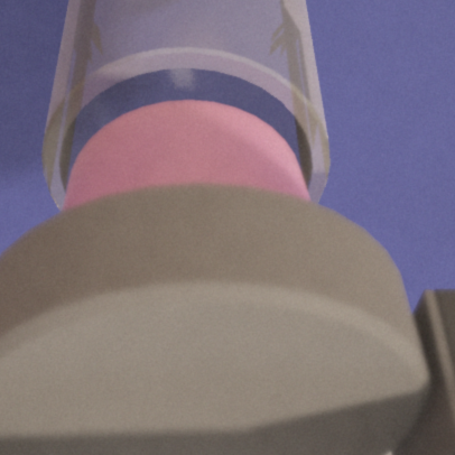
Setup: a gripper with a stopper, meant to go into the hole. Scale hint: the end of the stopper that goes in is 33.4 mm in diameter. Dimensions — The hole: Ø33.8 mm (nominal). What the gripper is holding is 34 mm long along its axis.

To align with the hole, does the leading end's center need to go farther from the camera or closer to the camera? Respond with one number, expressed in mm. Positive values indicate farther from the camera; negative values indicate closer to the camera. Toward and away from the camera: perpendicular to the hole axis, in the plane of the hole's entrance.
0
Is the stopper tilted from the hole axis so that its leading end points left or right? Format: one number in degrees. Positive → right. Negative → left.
-2
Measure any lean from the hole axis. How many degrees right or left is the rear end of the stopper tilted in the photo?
2° right.
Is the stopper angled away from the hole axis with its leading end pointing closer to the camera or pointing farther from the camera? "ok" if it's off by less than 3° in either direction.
ok
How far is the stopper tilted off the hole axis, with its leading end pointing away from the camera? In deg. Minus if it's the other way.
2
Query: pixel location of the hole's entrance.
[186, 180]
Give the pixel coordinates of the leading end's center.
[186, 200]
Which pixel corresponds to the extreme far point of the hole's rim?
[185, 260]
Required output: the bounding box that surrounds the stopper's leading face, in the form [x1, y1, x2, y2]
[69, 101, 301, 274]
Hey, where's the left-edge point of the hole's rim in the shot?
[61, 178]
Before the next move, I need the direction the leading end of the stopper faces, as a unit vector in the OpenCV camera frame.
[-0.04, -0.83, 0.55]
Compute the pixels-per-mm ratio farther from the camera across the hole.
5.5
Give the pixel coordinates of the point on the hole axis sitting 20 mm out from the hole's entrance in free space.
[185, 299]
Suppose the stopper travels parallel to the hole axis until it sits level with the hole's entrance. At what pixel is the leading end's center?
[186, 179]
